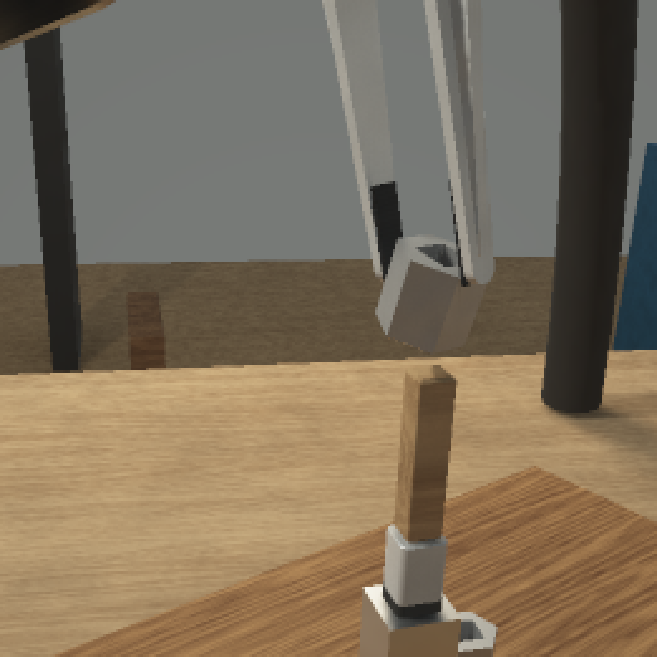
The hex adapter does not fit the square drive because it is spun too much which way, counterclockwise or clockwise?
counterclockwise
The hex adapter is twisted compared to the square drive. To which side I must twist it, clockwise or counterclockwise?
Clockwise
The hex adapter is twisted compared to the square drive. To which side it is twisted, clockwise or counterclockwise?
Counterclockwise
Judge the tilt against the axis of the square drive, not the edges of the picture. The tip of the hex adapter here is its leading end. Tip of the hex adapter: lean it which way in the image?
Right
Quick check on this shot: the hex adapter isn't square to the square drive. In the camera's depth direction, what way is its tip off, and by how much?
Away from the camera, 8°
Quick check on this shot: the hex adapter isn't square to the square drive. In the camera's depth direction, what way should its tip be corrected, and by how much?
Toward the camera, 8°
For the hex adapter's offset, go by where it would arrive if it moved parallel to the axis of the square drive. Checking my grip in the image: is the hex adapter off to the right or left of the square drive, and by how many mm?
Left, 4.7 mm
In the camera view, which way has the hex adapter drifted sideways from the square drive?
To the left
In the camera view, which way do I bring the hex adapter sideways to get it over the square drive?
To the right
